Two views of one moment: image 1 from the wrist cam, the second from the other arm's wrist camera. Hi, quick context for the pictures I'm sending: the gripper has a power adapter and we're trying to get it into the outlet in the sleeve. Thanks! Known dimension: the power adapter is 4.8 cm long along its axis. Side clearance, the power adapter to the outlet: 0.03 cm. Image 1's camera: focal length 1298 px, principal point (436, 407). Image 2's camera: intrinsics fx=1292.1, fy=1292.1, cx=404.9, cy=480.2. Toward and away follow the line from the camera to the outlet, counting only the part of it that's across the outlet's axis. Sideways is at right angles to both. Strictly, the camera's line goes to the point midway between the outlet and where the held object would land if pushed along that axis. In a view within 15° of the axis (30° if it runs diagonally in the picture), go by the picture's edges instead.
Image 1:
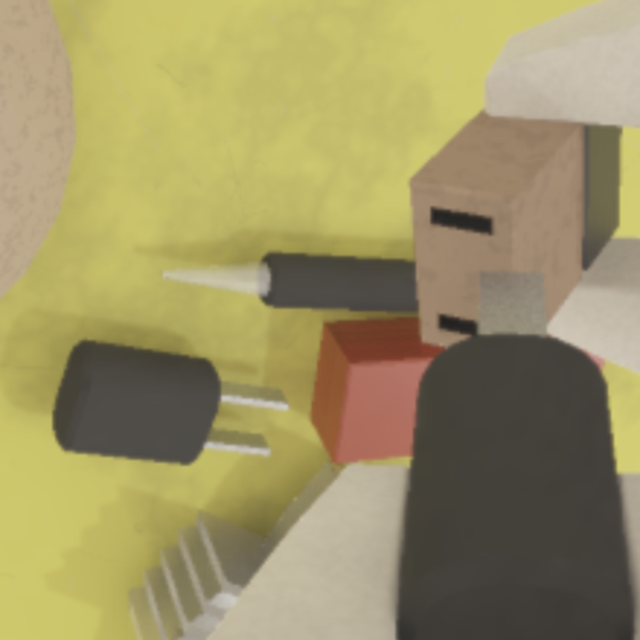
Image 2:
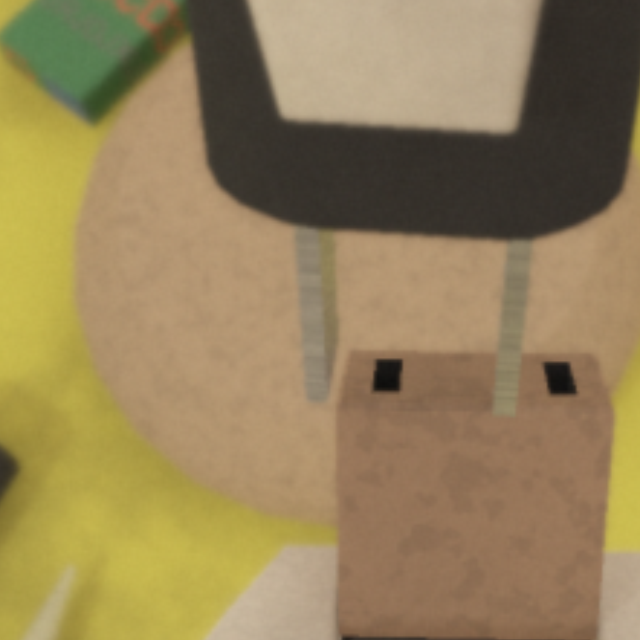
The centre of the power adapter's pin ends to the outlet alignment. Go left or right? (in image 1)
left
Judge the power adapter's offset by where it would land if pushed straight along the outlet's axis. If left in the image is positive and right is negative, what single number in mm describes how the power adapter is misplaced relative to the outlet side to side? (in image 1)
-7.1 mm
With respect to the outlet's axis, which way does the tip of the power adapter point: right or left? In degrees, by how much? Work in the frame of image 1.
left, 18.8 degrees
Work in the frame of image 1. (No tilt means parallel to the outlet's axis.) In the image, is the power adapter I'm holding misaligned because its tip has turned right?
No
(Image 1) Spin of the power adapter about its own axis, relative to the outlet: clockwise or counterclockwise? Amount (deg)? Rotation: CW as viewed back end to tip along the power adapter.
clockwise, 3.5 degrees
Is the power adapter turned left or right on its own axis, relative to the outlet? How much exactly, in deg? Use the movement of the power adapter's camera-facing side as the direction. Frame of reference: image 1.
right, 3.5 degrees
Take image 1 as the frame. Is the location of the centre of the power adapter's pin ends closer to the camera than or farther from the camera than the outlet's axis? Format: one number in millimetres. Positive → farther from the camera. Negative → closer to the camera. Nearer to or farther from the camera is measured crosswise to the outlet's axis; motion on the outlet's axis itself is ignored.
0.4
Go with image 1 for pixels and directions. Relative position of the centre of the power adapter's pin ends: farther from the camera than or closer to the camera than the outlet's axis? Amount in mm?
farther, 0.4 mm
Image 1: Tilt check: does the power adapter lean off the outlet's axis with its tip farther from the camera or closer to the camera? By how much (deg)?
farther, 14.3 degrees
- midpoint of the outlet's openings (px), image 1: (464, 275)
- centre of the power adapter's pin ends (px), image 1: (509, 330)
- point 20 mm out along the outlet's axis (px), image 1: (373, 380)
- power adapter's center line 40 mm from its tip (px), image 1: (511, 608)
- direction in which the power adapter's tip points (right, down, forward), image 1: [0.04, -0.59, 0.81]
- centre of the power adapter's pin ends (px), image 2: (413, 380)
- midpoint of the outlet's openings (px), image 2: (473, 376)
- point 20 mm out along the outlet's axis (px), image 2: (482, 97)
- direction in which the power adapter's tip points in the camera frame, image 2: [-0.01, 0.66, 0.75]
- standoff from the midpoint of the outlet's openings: 1.8 mm
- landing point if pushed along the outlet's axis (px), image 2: (413, 404)
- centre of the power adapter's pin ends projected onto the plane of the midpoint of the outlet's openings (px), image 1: (516, 321)
